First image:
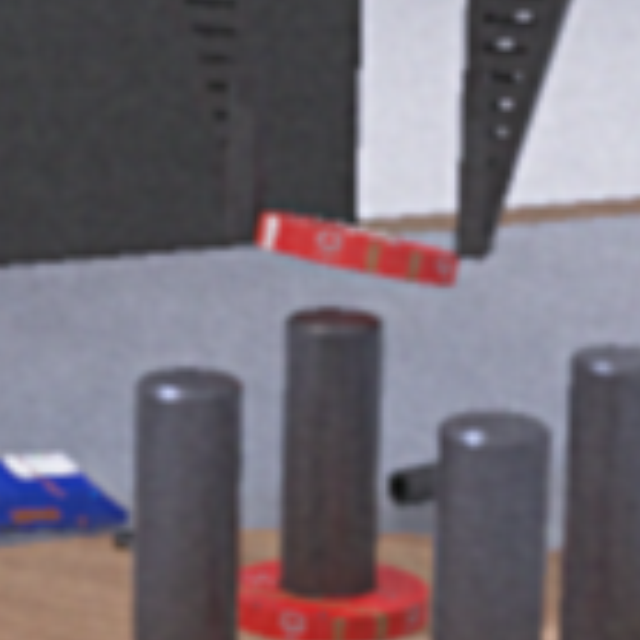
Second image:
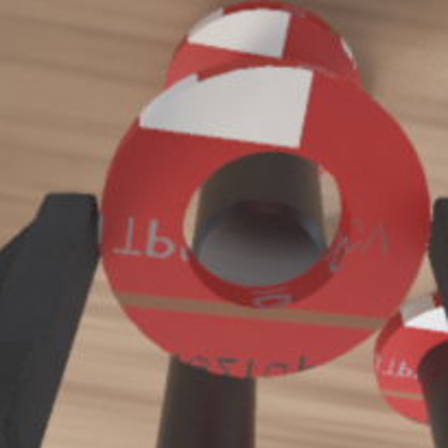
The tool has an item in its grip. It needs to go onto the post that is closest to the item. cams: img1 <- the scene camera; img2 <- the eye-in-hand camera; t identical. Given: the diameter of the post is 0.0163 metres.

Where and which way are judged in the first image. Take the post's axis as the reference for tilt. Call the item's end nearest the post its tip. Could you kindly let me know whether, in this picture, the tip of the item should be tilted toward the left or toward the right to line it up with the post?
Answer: The tip should be tilted toward the right.
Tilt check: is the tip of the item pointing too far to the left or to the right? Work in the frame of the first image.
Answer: left
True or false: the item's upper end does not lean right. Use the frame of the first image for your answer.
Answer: false
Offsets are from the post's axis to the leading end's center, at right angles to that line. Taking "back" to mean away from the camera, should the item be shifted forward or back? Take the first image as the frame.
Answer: forward
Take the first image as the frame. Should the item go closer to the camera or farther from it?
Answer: Closer
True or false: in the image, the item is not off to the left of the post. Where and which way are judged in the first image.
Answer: True
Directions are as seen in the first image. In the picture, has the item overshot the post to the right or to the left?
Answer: It has overshot to the right.
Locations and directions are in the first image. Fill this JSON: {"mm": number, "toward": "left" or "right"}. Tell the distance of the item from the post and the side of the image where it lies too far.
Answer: {"mm": 3.0, "toward": "right"}
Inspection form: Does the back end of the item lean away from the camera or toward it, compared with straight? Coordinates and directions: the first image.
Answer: The back end leans 9° away from the camera.
